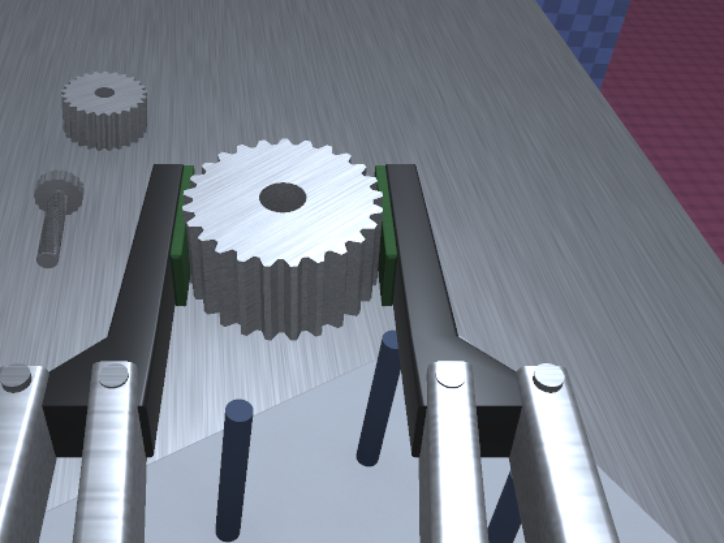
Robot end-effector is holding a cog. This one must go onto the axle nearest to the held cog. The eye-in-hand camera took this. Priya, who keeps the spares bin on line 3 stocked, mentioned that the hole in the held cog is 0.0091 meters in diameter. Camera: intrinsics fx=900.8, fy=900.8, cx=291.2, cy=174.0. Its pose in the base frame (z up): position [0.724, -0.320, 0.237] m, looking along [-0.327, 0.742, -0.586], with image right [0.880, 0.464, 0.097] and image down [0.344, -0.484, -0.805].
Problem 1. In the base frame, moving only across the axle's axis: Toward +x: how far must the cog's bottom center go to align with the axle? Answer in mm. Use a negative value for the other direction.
-9.6
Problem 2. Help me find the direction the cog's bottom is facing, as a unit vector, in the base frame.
[0.07, 0.07, -0.99]
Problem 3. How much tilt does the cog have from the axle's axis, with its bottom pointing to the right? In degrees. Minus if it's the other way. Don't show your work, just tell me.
5
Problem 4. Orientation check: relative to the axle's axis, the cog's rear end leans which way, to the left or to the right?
left
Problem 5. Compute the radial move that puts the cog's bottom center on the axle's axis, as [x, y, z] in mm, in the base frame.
[-9.6, 5.6, 0.0]
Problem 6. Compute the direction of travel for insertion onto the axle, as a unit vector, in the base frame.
[0.00, 0.00, -1.00]
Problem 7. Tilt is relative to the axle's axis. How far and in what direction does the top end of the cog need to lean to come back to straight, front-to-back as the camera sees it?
2° away from the camera
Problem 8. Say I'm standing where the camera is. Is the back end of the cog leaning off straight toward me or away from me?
Toward
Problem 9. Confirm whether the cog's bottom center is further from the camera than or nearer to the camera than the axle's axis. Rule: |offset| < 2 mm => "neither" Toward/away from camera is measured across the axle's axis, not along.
nearer
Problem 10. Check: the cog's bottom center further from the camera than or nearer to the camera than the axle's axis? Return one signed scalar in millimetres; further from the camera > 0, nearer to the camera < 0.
-9.2
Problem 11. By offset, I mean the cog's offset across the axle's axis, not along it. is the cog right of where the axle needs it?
yes
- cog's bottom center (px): [283, 269]
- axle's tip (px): [239, 410]
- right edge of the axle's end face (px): [253, 411]
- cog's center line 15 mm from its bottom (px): [282, 213]
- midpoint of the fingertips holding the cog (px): [284, 189]
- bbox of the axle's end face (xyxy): [225, 399, 253, 421]
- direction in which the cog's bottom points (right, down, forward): [0.00, 0.79, 0.61]
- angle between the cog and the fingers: 90 degrees
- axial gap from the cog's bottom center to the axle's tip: 56.3 mm
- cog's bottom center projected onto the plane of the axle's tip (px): [261, 443]
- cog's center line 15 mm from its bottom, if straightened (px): [290, 212]
